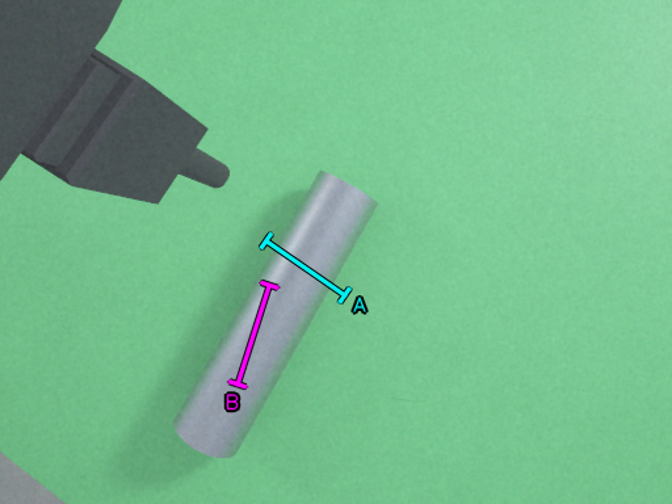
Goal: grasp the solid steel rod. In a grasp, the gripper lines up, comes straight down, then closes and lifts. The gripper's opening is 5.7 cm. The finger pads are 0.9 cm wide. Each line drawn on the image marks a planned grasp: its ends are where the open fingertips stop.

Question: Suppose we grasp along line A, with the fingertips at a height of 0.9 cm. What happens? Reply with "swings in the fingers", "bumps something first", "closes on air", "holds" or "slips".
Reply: swings in the fingers
